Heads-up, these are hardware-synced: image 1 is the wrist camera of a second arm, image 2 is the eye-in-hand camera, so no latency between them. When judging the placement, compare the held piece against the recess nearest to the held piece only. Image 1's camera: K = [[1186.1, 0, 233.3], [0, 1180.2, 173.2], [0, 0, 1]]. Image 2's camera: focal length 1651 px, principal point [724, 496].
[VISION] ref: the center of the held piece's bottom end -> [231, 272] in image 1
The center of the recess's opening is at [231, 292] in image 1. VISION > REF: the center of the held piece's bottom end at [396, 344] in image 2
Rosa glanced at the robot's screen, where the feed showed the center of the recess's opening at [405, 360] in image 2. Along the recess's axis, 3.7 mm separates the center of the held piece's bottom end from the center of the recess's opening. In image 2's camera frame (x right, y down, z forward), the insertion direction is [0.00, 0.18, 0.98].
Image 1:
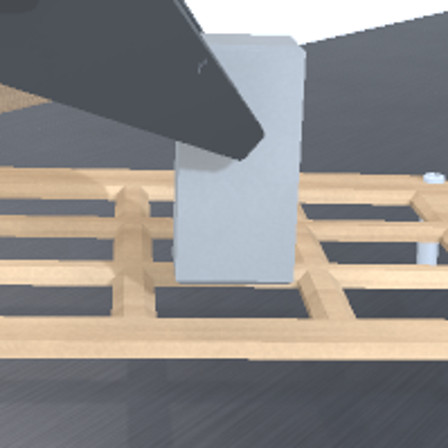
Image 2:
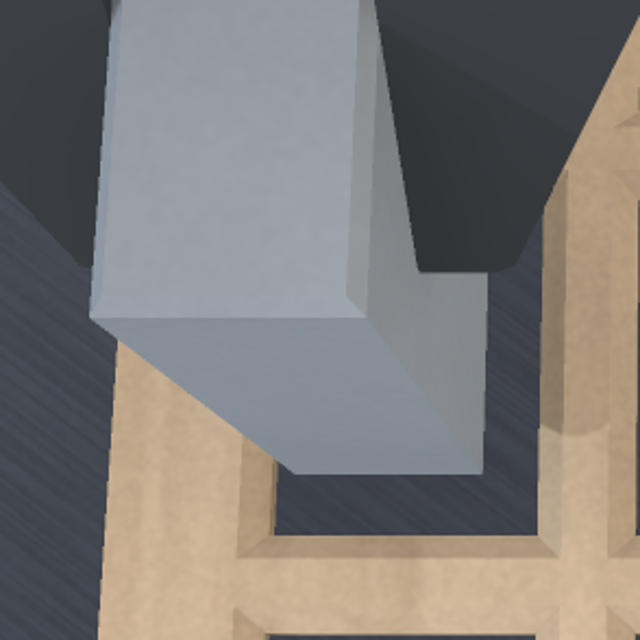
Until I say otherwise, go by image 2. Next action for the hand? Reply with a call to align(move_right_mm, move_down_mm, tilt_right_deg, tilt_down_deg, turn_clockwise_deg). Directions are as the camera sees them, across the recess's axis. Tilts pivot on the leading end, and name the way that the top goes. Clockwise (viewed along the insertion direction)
align(0.0, 0.2, 0, 0, 0)
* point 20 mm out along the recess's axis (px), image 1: [236, 184]
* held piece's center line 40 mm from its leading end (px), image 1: [240, 48]
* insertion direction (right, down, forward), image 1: [-0.04, 0.96, 0.26]
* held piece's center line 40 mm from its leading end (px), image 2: [243, 132]
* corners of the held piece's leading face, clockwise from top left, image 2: [321, 227], [479, 227], [473, 465], [310, 465]
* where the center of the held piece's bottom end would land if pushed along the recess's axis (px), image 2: [405, 357]
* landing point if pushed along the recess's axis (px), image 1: [230, 292]
